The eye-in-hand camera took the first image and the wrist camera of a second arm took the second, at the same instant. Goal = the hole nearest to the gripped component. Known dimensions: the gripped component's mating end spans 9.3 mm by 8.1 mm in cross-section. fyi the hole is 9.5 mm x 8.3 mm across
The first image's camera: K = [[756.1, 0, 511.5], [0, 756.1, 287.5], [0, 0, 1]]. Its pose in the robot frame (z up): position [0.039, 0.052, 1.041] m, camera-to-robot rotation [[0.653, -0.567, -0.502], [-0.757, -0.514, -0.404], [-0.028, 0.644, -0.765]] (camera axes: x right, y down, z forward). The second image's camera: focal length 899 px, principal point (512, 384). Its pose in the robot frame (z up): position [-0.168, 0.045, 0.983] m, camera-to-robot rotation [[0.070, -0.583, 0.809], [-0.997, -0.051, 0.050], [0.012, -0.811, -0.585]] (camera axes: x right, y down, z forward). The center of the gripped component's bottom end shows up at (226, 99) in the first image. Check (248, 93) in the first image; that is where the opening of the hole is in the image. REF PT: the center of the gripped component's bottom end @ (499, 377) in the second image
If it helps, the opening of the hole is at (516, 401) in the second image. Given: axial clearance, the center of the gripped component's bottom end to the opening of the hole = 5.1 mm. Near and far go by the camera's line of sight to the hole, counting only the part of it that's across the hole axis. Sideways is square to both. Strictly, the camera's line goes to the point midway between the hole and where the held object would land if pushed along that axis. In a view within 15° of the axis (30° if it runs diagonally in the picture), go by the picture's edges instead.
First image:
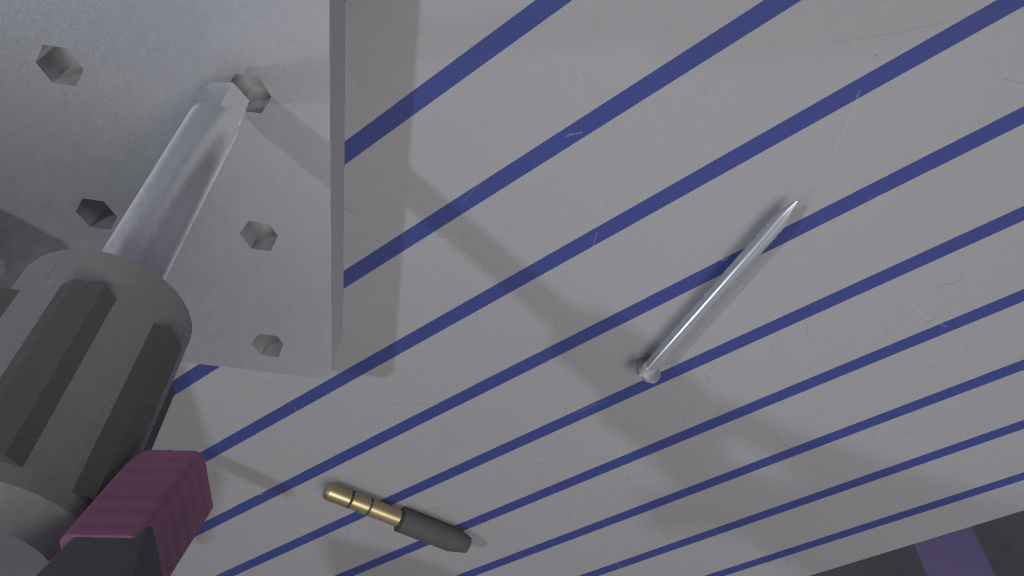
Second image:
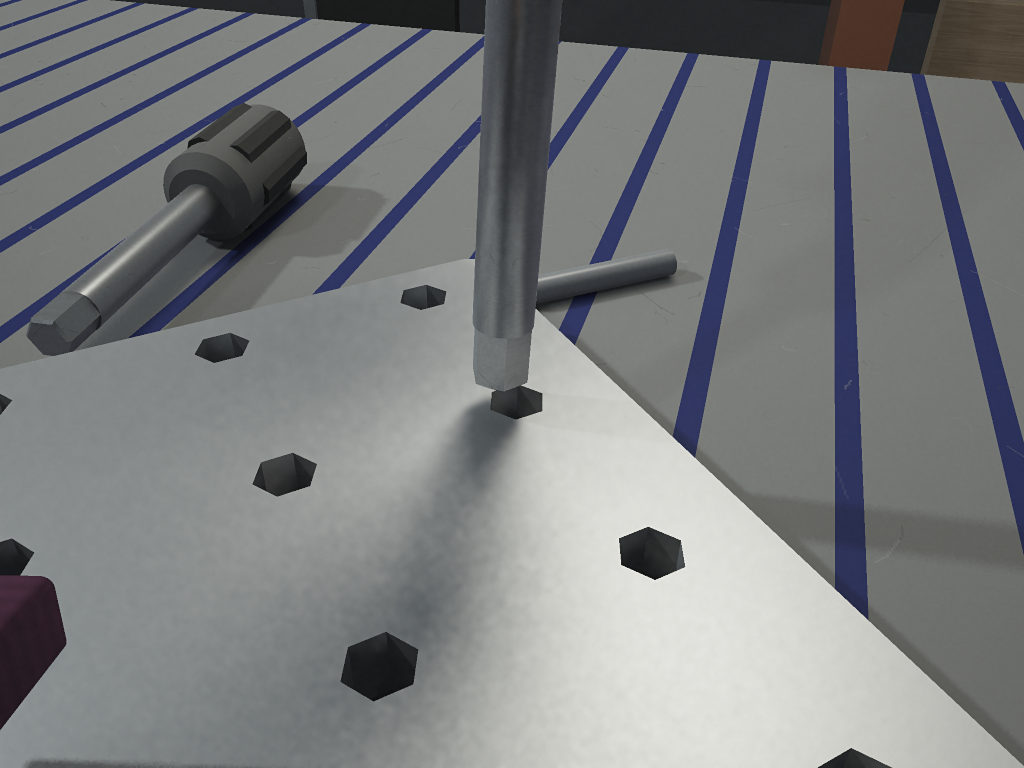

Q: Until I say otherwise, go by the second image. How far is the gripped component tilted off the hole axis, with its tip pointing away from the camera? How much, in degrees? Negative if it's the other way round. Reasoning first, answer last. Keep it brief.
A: Tip at (499, 377)
50 mm back along its center line: (521, 47)
If it were straight, that would be at (501, 49)
The difference has a component of 3.1 px farther from the camera
At about 2.26 px/mm, that's 3.1 / 2.26 = 1.4 mm
Its back end leans asin(1.4 / 50) = 2° that way, so its tip points closer to the camera
=> -2
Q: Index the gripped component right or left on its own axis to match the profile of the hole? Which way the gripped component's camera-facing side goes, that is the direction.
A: left
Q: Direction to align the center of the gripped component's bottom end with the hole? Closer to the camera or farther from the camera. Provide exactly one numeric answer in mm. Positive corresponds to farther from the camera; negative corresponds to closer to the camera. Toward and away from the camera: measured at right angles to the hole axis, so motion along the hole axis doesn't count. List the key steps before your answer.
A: The second image: tip at (499, 377), hole at (516, 401)
The first image: tip at (226, 99), hole at (248, 93)
Let g be the gap along the axis, d the offset away from the second image's camera, and s the offset to the right in the second image
s ≈ -2.7 mm
In the second image it looks 3.7 mm out along the axis: 0.8 g + 0.6 d + 0.01 s = 3.7
In the first image it looks 3.4 mm out along the axis: 0.54 g - 0.84 d - 0.04 s = 3.4
Solving: g = 5.1 mm, d = -0.6 mm
=> +0.6
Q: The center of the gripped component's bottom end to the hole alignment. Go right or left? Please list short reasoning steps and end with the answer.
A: Tip at (499, 377), hole at (516, 401)
Gap along the axis ≈ 5.1 mm
Pushed straight in, it lands at (499, 403)
Its miss has a component of 17.1 px left
Scale that way ≈ 6.24 px/mm
Offset = 17.1 / 6.24 = 2.7 mm
=> right
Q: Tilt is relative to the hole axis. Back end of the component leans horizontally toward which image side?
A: Right
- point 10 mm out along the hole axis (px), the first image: (233, 116)
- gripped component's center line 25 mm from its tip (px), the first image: (190, 165)
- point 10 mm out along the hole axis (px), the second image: (517, 349)
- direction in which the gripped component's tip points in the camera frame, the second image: [-0.06, 0.83, 0.56]
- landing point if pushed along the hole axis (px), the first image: (234, 88)
